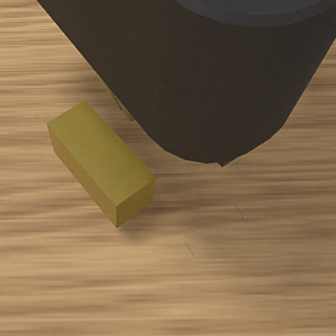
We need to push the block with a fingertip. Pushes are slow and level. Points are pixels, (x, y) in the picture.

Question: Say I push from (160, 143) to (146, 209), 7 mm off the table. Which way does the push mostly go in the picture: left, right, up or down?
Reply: down

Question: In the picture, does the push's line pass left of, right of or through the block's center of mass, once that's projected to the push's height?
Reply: Right of it

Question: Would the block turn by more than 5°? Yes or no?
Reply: Yes
